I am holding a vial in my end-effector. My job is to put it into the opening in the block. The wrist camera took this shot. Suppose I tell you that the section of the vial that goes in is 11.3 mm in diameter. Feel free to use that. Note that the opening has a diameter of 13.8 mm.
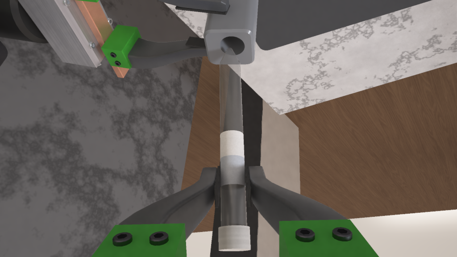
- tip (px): (229,49)
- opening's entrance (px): (232,46)
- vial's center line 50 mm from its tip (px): (231,131)
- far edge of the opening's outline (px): (231,55)
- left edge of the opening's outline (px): (219,44)
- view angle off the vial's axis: 52 deg
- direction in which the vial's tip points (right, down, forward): [-0.02, -0.91, 0.42]
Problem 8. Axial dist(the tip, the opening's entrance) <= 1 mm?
yes
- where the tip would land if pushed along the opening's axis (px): (229,48)
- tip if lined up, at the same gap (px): (232,46)
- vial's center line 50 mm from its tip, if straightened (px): (220,123)
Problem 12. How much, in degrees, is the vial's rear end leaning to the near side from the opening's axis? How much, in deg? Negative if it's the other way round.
-8
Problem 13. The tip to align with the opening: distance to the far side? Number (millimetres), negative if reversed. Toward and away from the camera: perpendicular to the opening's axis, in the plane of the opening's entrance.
-2.2
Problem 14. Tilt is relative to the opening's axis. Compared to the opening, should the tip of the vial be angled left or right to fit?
Right.
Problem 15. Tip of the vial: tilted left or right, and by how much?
Left by 7°
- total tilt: 11 deg
